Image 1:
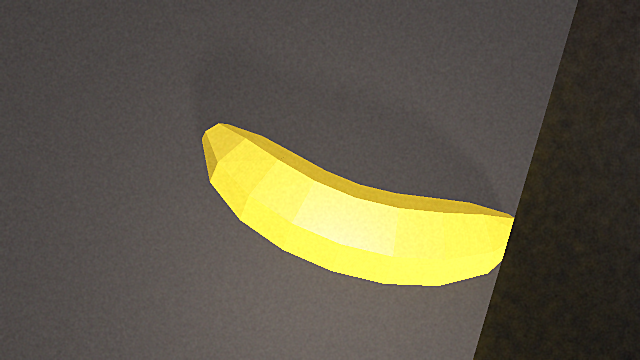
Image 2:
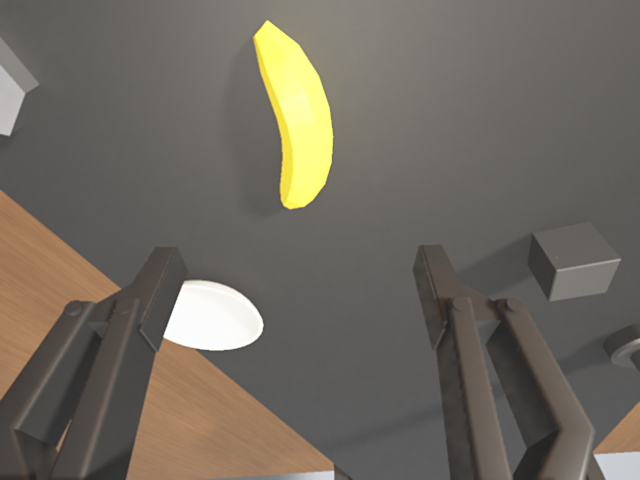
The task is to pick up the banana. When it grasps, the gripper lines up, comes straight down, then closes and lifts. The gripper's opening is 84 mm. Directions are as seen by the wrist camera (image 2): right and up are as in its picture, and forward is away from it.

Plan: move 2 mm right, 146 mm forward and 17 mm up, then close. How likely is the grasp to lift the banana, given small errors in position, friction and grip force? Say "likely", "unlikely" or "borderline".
unlikely

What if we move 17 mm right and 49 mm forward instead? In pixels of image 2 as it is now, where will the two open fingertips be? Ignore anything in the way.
[255, 253] and [421, 252]

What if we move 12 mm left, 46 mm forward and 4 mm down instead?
[196, 261] and [364, 259]
